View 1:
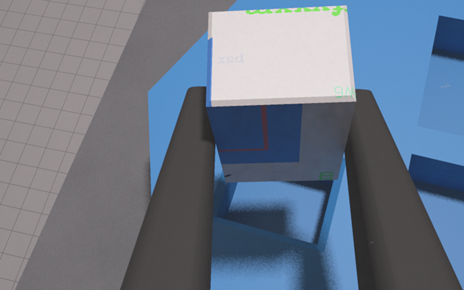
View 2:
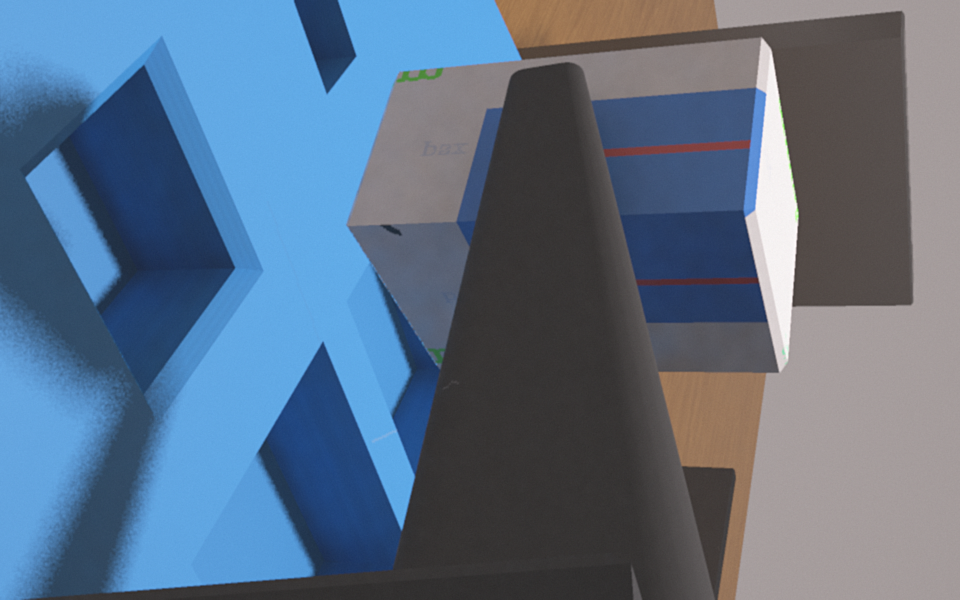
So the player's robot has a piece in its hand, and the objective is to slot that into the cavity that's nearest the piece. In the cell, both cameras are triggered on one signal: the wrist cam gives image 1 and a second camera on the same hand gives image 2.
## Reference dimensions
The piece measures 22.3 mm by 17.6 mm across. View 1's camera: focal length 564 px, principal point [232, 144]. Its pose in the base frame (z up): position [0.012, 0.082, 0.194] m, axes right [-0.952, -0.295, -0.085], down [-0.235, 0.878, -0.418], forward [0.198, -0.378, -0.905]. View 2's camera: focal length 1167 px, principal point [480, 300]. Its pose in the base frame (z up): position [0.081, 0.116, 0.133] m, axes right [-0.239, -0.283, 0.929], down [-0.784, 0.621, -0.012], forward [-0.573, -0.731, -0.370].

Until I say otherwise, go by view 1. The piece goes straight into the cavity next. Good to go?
Not yet. Twist the piece 17 degrees clockwise, as seen from its tail end. Then slide it straight in.

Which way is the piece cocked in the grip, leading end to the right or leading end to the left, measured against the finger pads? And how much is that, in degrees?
Right, 5 degrees

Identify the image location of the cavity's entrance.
[277, 188]

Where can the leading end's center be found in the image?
[280, 142]

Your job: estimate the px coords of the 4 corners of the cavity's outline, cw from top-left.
[240, 139], [337, 163], [317, 242], [215, 214]

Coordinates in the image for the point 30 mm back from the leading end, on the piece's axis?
[278, 63]

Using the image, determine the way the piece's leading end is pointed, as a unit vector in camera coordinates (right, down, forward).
[0.08, 0.42, 0.90]

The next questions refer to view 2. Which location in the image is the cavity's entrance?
[160, 228]

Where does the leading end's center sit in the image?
[413, 226]

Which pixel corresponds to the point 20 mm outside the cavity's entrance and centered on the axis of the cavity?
[333, 220]

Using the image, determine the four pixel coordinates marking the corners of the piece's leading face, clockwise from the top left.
[393, 83], [467, 226], [432, 359], [345, 224]

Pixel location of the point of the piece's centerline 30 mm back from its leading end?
[739, 213]

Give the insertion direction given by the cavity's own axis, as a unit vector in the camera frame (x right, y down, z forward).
[-0.93, 0.01, 0.37]

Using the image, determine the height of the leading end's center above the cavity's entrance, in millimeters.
28.1 mm

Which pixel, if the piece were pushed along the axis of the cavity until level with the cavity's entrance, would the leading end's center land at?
[164, 235]

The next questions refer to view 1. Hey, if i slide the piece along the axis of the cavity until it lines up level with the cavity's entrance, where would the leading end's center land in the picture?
[280, 189]

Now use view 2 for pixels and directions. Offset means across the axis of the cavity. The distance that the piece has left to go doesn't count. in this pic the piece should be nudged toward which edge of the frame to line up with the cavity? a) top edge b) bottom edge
a

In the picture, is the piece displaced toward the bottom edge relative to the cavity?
Yes
